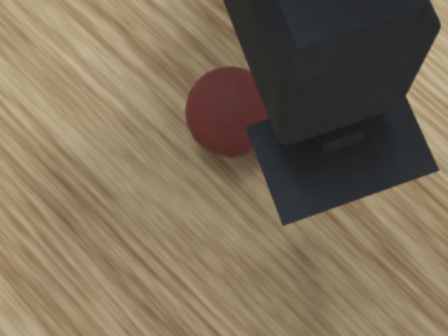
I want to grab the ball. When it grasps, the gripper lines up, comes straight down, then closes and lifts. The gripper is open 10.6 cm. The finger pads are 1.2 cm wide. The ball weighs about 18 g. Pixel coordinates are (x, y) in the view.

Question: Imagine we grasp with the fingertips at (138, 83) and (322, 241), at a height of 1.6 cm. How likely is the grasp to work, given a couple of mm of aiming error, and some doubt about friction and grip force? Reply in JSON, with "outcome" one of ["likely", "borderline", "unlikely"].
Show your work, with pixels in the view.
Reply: Way in: clear.
The fingers overlap it by 2.0 cm from their tips.
They only catch its edge, so the first finger pushes it aside.
Answer: {"outcome": "unlikely"}
